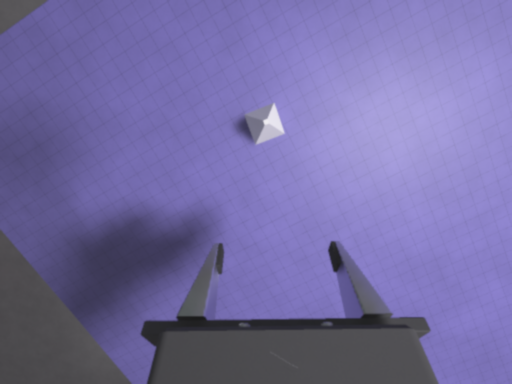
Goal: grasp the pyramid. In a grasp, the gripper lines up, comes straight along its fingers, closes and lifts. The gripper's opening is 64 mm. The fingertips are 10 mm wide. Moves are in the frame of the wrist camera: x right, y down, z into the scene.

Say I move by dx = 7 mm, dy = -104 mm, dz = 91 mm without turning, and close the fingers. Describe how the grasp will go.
It's held firmly, and lifts cleanly.

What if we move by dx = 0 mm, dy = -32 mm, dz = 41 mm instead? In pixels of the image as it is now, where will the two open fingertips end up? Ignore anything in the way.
[231, 193] and [312, 192]

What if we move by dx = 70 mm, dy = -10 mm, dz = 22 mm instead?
[327, 225] and [419, 224]
